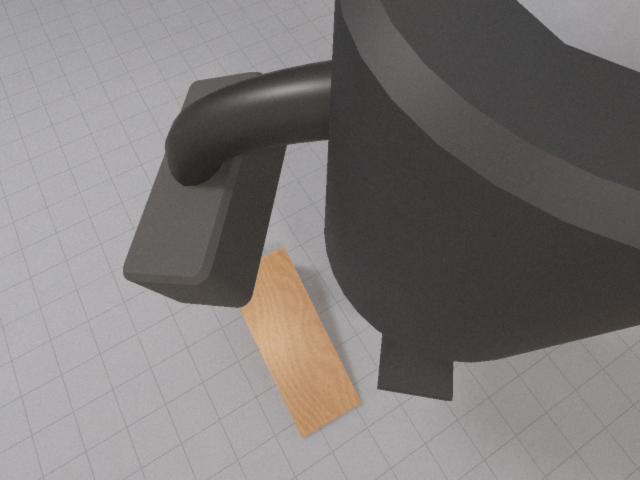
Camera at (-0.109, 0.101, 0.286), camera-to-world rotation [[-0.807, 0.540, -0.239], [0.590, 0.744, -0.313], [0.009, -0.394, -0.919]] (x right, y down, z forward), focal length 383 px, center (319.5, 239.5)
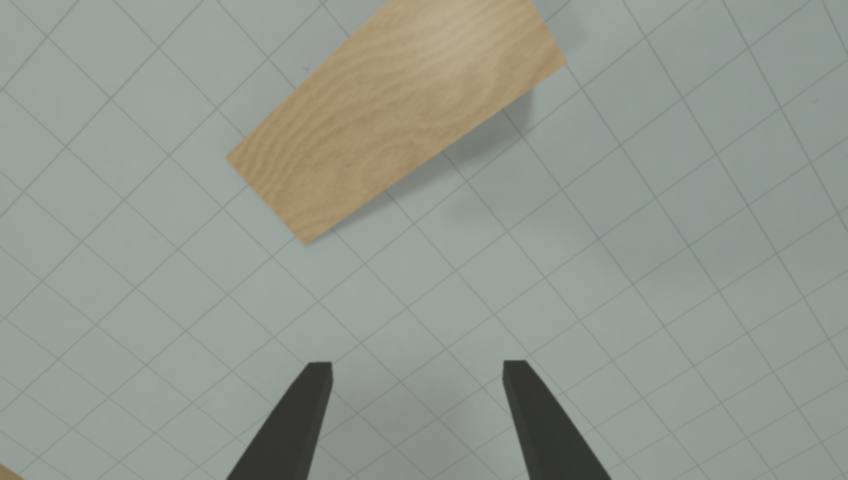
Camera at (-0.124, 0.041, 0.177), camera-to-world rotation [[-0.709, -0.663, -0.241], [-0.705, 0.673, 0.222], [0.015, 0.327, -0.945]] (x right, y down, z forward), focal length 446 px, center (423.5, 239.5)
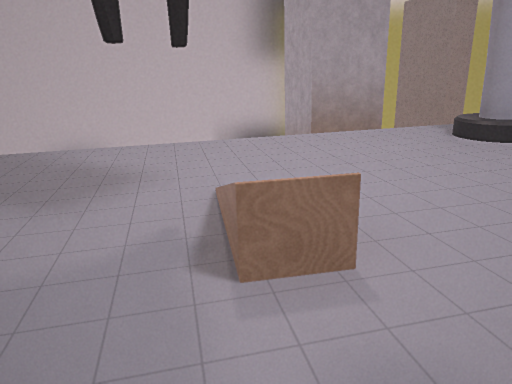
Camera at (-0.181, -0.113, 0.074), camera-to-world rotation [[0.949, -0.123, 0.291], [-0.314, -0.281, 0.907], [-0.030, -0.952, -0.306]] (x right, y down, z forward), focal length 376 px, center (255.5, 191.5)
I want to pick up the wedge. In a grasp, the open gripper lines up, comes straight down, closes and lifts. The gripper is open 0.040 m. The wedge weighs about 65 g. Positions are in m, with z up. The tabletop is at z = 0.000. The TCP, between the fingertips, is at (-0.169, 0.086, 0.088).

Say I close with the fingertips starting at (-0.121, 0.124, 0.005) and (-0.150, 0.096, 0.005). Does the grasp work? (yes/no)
no
